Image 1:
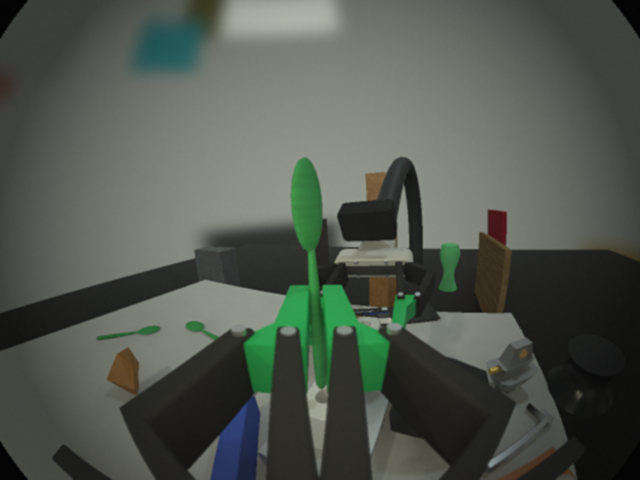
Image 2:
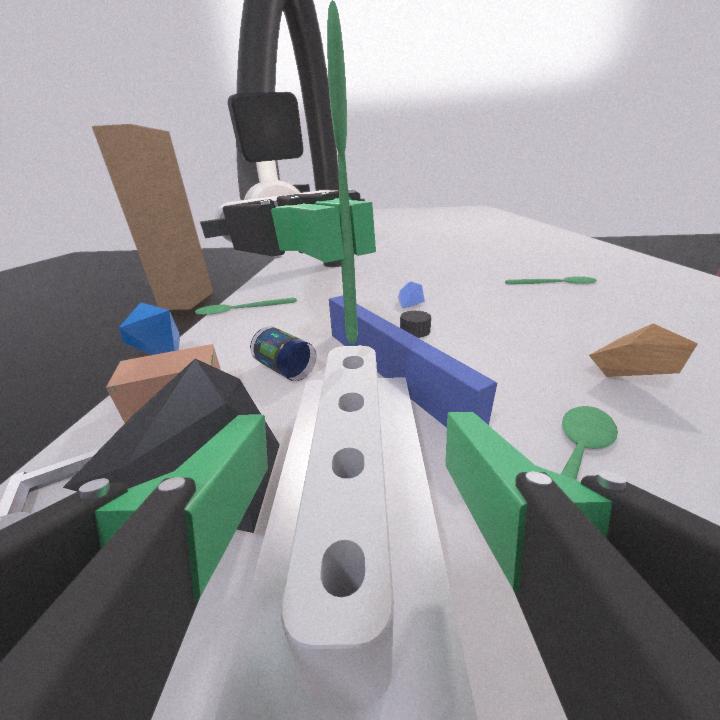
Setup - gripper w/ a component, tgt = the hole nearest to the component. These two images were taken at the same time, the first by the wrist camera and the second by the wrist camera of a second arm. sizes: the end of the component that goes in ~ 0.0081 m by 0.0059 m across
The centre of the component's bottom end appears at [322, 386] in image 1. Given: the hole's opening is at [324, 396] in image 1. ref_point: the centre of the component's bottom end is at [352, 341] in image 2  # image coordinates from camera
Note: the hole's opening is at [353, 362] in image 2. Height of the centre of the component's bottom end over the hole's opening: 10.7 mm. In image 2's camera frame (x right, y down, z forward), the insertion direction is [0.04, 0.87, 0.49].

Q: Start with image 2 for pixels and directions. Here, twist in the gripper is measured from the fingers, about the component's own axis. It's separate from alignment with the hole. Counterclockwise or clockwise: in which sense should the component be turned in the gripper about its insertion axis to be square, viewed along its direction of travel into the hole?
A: Counterclockwise
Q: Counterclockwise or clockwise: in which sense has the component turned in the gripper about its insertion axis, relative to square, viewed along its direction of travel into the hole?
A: Clockwise
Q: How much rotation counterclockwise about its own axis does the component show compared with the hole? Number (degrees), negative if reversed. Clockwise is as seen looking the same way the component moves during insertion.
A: 0
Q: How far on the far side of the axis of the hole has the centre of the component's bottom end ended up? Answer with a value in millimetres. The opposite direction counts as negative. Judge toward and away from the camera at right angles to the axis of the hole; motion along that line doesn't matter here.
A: 2.3
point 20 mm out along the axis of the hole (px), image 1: [322, 372]
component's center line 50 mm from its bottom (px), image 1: [315, 311]
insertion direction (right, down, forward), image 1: [0.06, 0.99, 0.14]
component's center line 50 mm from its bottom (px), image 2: [346, 237]
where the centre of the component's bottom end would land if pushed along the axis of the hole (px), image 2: [353, 359]
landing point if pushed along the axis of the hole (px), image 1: [323, 398]
